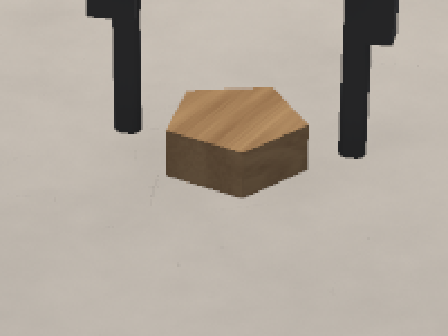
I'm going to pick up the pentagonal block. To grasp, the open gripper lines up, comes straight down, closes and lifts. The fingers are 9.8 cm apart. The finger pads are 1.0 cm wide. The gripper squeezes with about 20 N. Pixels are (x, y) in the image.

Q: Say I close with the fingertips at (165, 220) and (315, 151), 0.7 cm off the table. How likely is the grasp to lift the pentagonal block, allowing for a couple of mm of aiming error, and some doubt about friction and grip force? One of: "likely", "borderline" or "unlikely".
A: unlikely
